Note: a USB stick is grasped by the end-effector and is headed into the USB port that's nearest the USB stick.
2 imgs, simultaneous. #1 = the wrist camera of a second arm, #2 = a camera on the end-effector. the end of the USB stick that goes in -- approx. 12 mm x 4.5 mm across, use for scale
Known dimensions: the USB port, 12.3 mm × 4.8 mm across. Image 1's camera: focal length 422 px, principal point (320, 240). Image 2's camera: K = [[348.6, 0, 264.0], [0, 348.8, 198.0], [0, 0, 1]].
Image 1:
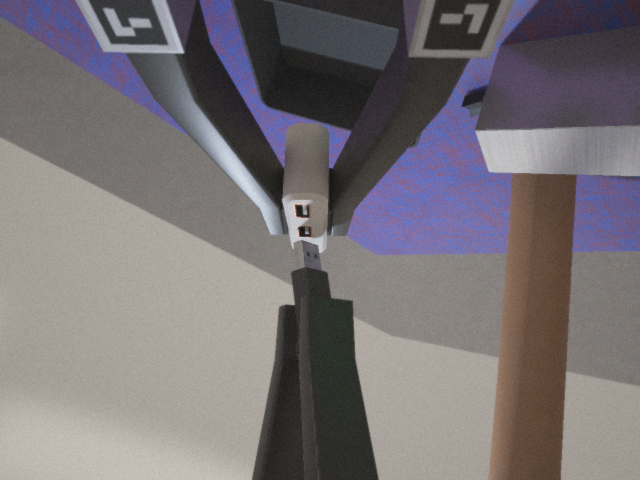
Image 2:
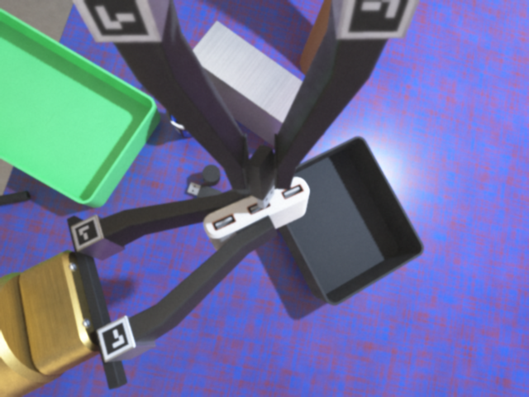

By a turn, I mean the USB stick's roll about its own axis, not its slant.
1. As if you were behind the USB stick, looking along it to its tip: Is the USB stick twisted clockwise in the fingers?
yes
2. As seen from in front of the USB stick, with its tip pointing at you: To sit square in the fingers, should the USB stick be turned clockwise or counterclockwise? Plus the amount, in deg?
29.8° clockwise
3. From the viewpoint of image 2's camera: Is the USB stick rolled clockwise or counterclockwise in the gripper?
clockwise
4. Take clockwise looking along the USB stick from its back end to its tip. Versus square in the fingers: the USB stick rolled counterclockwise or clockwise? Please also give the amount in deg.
29.8° clockwise
